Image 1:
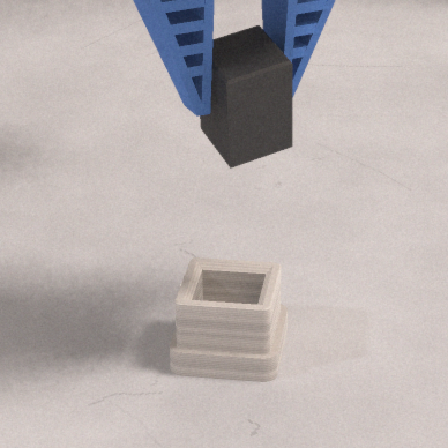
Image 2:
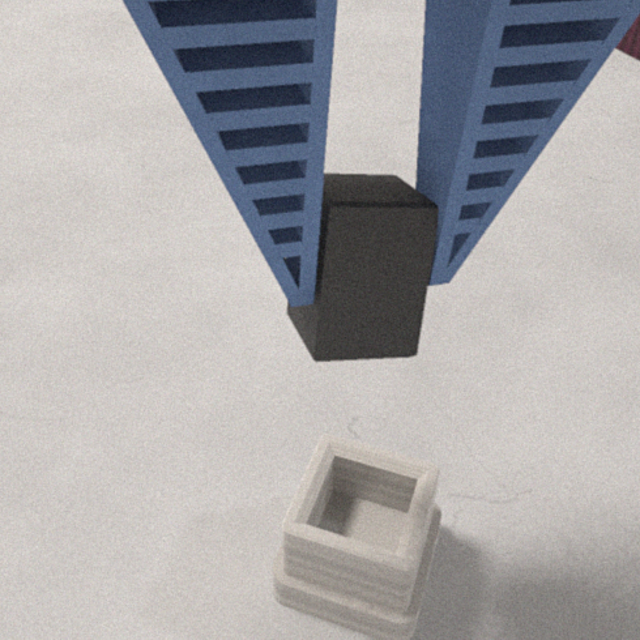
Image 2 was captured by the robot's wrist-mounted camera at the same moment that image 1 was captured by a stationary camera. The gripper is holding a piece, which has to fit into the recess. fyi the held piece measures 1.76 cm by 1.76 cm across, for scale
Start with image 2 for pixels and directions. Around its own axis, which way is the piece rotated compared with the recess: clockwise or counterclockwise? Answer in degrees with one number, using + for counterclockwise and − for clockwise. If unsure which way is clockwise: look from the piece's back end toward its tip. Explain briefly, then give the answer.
Across its tip, its midline runs from (302,338) to (392,335)
Matched to the recess, that would run from (303,326) to (394,347)
So it's rolled about 34° counterclockwise
Answer: 34

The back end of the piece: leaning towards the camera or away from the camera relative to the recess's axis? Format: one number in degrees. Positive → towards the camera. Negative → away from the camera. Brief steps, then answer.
If it were straight, the piece would be seen about 49° from end-on
It's seen about 64° from end-on
Its back end leans 64 - 49 = 15° away from the camera, so its tip points towards the camera
Answer: -15
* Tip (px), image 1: (246,139)
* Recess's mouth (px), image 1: (228,282)
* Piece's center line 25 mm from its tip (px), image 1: (243,57)
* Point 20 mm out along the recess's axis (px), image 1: (227,216)
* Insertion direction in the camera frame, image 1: [0.00, 0.80, 0.60]
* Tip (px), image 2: (348,337)
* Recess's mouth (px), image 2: (364,495)
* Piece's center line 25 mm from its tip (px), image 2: (366,195)
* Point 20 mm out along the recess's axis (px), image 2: (370,426)
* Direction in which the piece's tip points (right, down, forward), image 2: [-0.10, 0.94, 0.33]
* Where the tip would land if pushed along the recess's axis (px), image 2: (338,493)
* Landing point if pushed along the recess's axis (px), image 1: (247,280)
